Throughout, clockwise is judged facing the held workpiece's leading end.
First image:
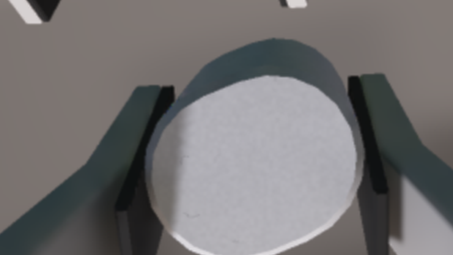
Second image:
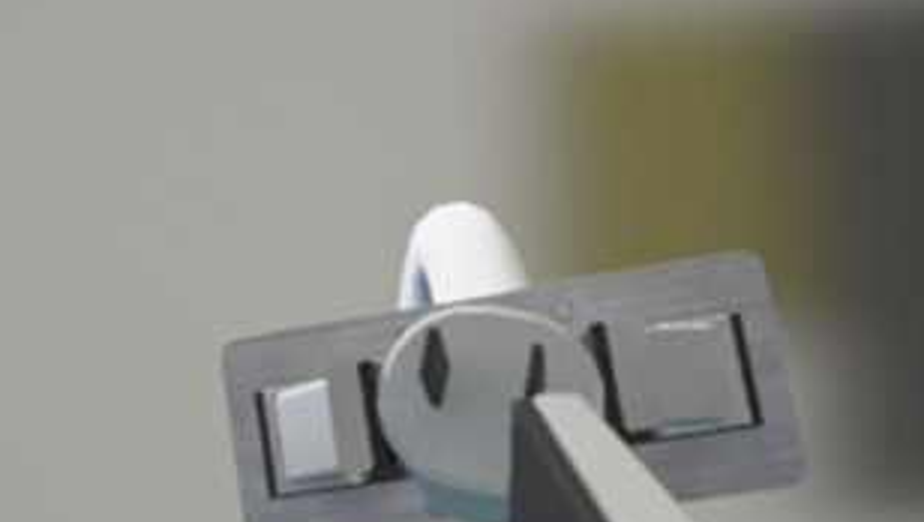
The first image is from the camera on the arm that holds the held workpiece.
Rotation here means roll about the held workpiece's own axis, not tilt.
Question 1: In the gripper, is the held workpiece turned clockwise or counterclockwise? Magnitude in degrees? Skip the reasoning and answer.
Clockwise, 19 degrees

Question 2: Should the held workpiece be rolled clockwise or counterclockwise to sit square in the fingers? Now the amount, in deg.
Counterclockwise, 19 degrees
